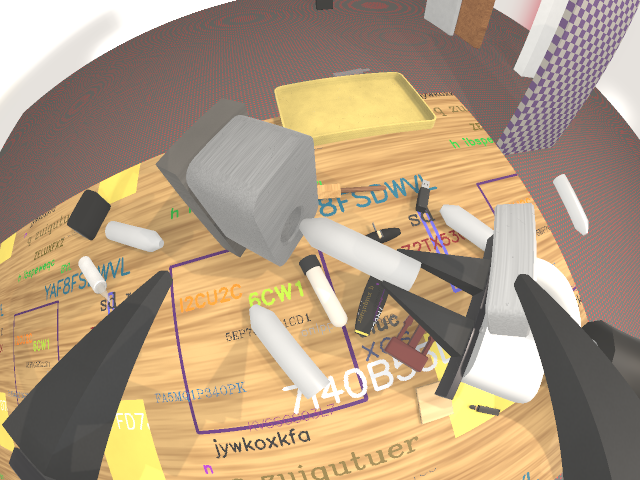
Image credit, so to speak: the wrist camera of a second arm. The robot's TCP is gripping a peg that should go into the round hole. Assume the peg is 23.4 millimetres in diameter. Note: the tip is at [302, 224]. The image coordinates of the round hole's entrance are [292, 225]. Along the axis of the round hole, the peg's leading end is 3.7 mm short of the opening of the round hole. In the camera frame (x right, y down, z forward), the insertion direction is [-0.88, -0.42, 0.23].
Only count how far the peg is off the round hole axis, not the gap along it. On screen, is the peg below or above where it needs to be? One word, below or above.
above

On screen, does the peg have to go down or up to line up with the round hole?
Down

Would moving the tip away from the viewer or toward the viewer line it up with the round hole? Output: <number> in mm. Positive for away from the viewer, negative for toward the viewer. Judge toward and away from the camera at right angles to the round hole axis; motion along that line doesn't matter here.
-6.1

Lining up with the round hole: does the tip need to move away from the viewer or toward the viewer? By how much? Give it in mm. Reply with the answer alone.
toward, 6.1 mm
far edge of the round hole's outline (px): [298, 228]
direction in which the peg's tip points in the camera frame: [-0.88, -0.42, 0.23]
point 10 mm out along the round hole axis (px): [304, 231]
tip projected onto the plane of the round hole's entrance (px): [297, 222]
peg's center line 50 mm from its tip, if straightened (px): [363, 253]
